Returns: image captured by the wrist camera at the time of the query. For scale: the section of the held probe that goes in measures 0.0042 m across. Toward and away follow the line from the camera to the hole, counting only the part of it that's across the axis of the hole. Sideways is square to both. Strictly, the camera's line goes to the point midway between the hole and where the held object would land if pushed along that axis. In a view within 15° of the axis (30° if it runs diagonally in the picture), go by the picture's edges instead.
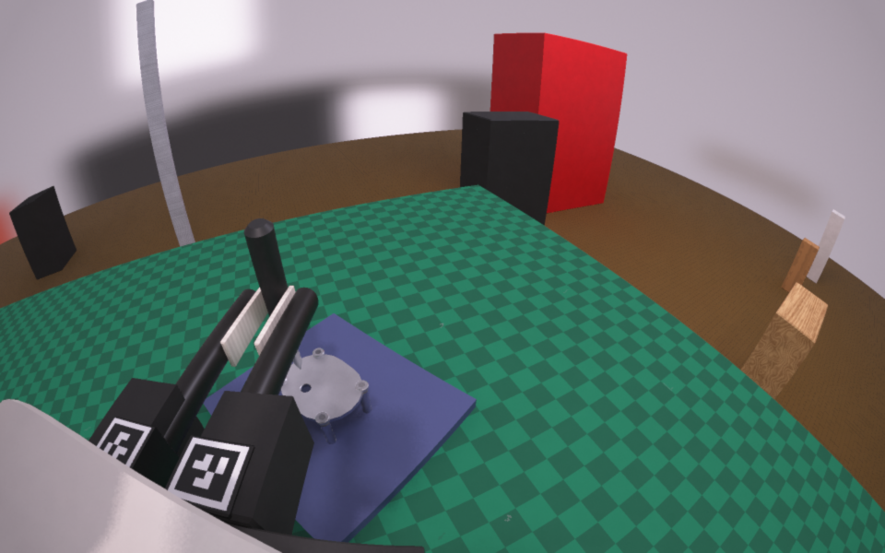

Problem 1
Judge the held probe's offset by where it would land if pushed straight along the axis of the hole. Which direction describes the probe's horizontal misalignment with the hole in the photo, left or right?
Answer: Right
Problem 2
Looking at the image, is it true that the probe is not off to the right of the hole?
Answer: No
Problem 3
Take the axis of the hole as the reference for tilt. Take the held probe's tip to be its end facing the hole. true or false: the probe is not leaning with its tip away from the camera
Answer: false
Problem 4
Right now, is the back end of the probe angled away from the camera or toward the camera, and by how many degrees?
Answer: Toward the camera, 7.4 degrees
